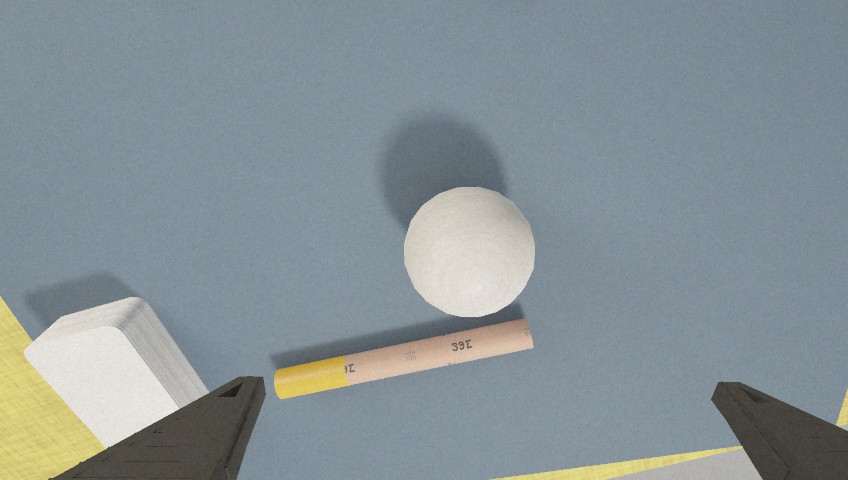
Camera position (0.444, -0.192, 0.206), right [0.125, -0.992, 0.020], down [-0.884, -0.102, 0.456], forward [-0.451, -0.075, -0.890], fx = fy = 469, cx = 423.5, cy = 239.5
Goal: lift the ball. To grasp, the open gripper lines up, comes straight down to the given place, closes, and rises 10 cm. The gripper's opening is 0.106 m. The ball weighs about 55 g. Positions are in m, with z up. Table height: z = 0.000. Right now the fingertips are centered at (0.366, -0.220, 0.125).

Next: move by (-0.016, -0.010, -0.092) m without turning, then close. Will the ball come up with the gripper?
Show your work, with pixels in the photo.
Open fingertips: (352, 255) and (600, 261)
Their height above the table: 0.033 m
Way in: clear.
The fingers overlap it by 0.023 m from their tips.
Width at the pads: 0.054 m
Once gripped, the pads press on it about 10° from head-on.
Weight: about 55 g
Center of mass: (468, 251), 0.001 m horizontally from the middle of where it's gripped
The pads can hold that.
Answer: Yes.

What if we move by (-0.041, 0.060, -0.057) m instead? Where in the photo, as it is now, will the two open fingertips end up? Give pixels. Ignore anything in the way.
(145, 341) and (433, 345)

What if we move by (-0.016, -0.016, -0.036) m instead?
(349, 345) and (678, 349)
